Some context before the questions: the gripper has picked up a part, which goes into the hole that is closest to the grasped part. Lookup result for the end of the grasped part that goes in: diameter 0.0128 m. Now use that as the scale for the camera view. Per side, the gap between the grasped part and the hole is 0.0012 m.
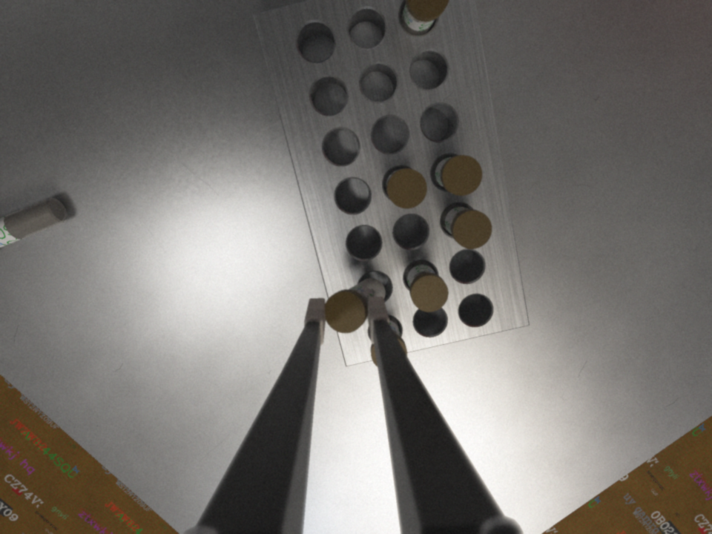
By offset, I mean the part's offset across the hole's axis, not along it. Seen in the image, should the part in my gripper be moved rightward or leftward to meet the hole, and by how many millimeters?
Rightward, 2 mm

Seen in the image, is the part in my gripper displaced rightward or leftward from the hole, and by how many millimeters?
Leftward, 2 mm

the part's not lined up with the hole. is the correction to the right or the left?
to the right

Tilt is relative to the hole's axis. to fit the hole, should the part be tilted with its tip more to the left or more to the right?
left

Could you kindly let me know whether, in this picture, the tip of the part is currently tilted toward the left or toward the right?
The tip is tilted toward the right.

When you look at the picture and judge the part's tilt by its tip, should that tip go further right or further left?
The tip should go further left.

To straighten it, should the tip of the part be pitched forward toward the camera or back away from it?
The tip should be pitched forward toward the camera.
